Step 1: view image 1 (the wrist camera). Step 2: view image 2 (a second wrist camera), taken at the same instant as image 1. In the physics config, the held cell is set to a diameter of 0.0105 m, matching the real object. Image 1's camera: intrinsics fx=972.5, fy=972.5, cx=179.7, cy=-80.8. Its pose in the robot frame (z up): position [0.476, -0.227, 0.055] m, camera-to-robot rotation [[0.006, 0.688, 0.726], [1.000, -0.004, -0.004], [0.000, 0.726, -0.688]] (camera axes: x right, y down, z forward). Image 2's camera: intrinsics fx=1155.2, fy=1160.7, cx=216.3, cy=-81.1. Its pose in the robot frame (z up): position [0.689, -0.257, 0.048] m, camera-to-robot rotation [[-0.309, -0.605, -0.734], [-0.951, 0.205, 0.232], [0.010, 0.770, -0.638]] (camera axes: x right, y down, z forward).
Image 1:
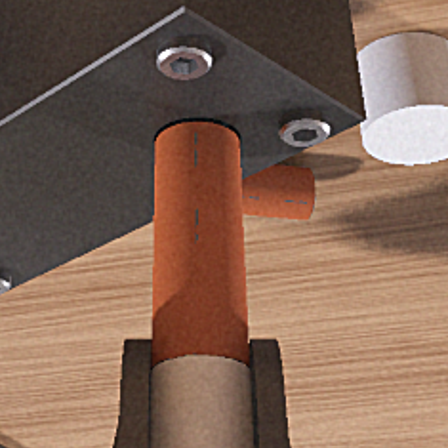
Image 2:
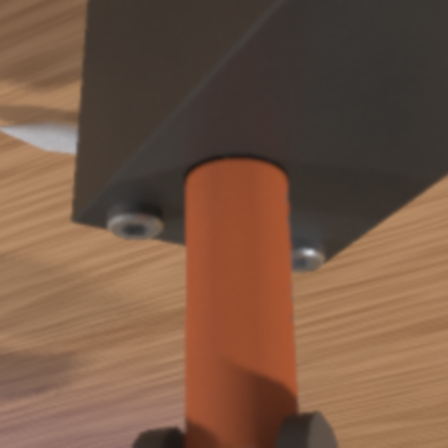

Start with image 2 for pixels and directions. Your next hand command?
It's lined up and straight, so slide it straight in.
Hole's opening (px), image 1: [197, 140]
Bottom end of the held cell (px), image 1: [197, 141]
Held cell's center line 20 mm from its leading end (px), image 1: [199, 300]
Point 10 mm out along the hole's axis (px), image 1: [198, 215]
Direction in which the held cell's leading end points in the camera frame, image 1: [0.00, -0.73, 0.69]
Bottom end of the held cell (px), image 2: [236, 180]
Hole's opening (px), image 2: [235, 178]
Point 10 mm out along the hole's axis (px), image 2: [237, 271]
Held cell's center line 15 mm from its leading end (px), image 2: [239, 323]
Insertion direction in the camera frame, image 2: [-0.01, -0.77, 0.64]
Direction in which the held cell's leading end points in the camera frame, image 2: [-0.01, -0.77, 0.64]
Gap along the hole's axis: 0.2 mm
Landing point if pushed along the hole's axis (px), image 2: [236, 179]
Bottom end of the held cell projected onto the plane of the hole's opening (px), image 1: [197, 140]
